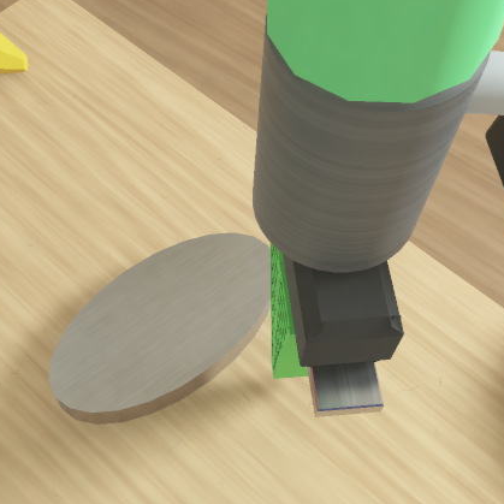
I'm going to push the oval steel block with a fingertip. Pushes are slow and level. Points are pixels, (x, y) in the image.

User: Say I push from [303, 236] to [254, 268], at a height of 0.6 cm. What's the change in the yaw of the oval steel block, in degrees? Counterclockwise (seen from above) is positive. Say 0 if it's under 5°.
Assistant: 0
